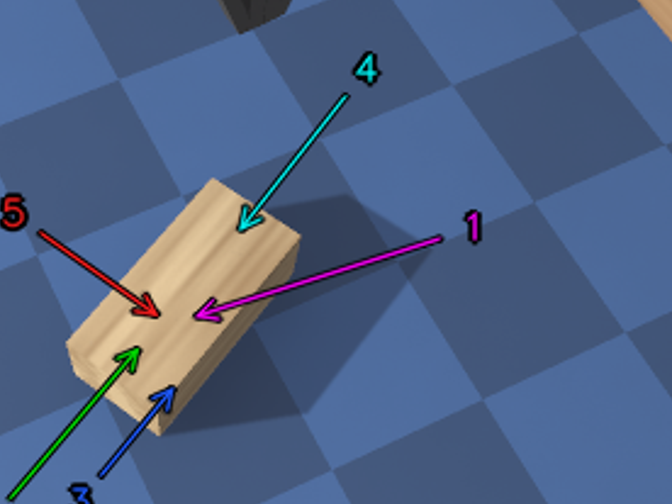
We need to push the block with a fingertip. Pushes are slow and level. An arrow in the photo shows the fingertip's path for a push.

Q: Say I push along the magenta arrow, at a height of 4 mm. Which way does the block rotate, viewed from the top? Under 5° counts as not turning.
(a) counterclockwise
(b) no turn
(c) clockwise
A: a
